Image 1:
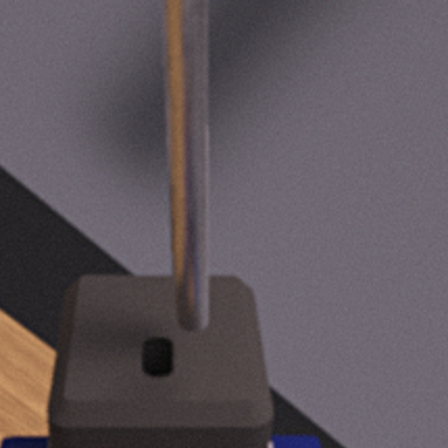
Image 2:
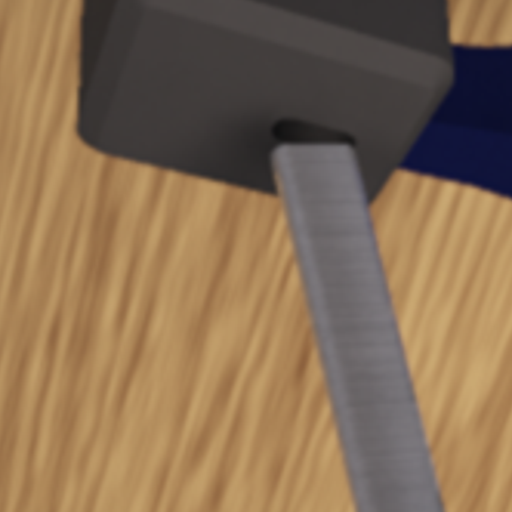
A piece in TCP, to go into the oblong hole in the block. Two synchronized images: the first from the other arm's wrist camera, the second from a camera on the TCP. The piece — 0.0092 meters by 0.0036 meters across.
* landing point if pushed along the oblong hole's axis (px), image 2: (310, 109)
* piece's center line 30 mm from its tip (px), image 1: (185, 65)
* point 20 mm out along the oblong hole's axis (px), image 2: (319, 291)
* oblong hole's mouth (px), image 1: (157, 356)
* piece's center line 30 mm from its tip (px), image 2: (376, 413)
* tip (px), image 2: (312, 152)
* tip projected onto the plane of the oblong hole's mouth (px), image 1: (189, 348)
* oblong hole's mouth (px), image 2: (314, 137)
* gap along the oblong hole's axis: 5.7 mm
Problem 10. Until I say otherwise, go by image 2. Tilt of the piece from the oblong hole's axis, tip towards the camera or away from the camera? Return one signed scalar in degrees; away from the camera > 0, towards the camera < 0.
-7.0
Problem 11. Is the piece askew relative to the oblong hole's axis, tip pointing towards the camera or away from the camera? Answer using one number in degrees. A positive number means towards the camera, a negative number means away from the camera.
7.0
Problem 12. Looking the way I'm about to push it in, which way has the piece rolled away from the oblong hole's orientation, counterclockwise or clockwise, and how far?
Counterclockwise, 5.4°.
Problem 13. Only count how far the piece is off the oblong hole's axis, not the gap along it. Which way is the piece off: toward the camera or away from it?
Toward the camera, 4.3 mm.
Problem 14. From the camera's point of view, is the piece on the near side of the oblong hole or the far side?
The near side.
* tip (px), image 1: (190, 307)
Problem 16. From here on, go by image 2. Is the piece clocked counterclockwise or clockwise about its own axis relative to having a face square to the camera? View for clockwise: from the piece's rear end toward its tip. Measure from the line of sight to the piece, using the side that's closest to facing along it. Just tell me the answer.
clockwise
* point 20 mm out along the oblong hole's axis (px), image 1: (157, 198)
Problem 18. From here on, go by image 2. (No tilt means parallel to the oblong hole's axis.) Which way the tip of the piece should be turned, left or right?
It should be turned to the right.
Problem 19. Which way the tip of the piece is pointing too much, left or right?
It points too much to the left.
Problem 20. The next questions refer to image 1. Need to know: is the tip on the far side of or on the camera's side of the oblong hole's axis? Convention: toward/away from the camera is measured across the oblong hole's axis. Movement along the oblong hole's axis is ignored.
far side
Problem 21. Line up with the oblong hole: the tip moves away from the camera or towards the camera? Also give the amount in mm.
towards, 1.9 mm
